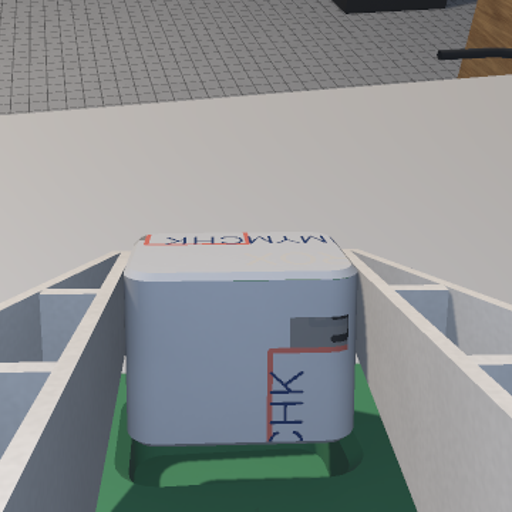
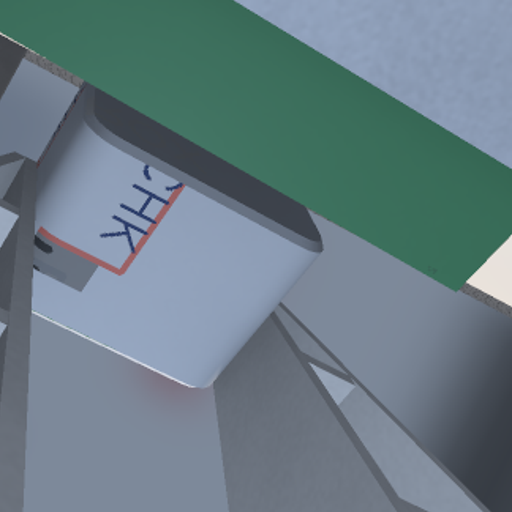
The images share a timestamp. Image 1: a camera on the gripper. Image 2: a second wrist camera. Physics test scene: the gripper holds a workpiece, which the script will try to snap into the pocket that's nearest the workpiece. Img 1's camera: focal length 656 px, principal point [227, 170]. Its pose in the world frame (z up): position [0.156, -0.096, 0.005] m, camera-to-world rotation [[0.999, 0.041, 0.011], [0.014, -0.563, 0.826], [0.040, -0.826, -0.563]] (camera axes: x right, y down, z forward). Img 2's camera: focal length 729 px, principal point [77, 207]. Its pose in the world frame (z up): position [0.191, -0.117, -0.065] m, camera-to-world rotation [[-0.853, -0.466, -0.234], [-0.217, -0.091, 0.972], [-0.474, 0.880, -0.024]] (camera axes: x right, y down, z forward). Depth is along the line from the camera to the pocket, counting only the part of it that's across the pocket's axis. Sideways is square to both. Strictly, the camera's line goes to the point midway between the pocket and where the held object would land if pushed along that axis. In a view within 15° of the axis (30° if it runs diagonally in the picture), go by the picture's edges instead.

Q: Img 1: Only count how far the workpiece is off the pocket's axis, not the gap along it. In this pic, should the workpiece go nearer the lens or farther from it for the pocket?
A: Farther
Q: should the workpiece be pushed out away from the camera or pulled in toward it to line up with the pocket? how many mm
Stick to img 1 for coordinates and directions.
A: pushed out away from the camera, 3.5 mm
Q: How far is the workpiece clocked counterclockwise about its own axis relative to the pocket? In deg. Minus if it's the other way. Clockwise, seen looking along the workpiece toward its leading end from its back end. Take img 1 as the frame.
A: -3
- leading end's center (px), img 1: [237, 405]
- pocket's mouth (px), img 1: [235, 427]
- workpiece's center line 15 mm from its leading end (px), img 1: [238, 310]
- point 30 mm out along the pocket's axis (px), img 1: [235, 243]
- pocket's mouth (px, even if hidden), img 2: [228, 103]
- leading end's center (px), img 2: [203, 151]
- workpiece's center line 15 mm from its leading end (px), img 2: [139, 244]
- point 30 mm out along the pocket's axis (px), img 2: [104, 283]
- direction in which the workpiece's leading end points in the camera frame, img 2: [0.48, -0.77, -0.41]
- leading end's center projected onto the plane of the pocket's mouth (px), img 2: [230, 112]
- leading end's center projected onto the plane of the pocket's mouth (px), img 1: [237, 439]
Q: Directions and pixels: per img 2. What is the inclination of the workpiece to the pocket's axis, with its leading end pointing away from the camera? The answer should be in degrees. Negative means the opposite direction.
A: 0
